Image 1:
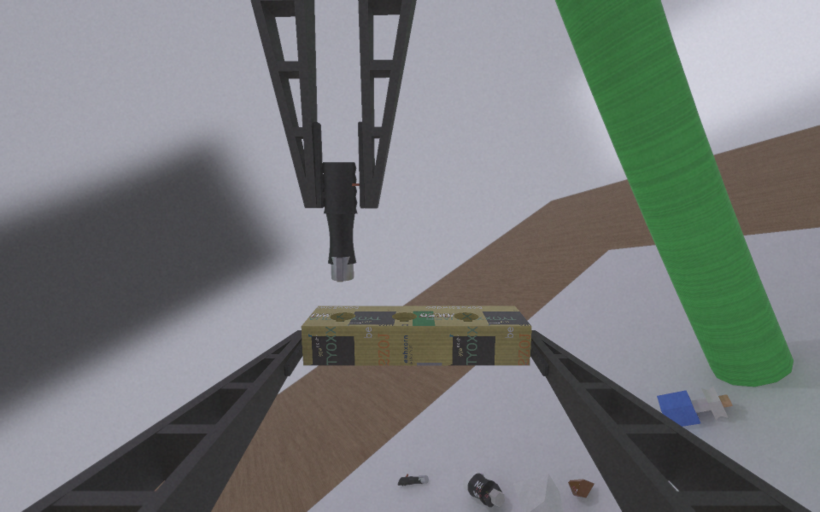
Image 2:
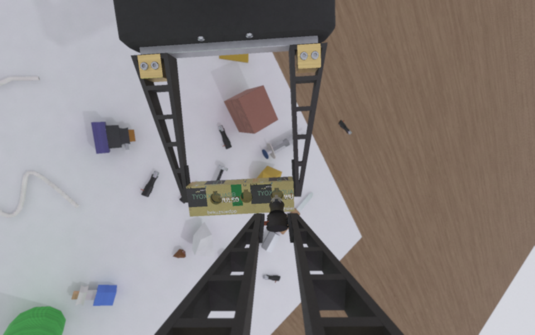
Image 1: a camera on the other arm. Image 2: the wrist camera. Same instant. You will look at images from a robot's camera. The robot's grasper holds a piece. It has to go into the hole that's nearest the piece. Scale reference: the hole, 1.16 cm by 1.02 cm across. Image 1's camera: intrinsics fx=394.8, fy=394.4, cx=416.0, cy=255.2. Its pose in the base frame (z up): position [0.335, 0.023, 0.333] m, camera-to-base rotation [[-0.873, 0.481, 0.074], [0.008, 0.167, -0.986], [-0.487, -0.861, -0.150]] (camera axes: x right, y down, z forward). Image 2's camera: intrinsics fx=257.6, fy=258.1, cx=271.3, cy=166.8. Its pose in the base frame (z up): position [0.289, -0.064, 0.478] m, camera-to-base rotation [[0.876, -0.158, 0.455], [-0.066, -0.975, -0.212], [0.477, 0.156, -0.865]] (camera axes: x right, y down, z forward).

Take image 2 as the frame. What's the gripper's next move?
It's lined up and straight, so push it straight in.
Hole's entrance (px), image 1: [342, 316]
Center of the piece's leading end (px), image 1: [342, 278]
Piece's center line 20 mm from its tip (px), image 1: [341, 228]
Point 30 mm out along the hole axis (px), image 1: [340, 243]
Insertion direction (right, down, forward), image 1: [0.00, 0.99, 0.17]
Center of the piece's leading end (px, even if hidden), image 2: [276, 202]
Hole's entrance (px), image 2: [277, 195]
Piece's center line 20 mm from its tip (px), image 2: [276, 212]
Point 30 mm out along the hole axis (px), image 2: [277, 209]
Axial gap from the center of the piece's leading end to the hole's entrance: 15.7 mm
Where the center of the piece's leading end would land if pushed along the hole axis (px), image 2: [276, 195]
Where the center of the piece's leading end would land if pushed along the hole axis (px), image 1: [343, 316]
